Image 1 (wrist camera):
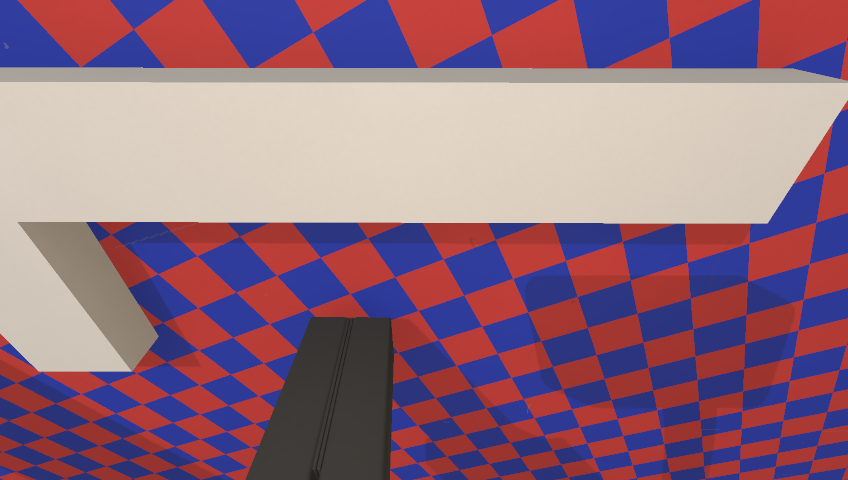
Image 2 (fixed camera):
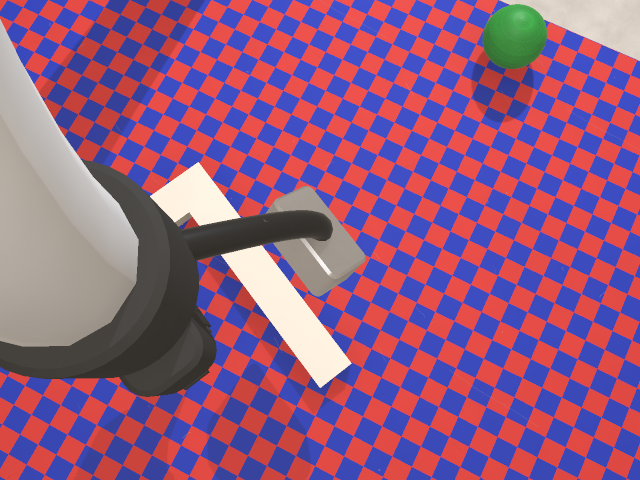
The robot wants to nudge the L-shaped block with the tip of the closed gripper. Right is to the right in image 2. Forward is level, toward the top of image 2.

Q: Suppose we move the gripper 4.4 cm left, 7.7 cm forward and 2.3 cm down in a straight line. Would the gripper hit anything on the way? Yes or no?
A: Yes
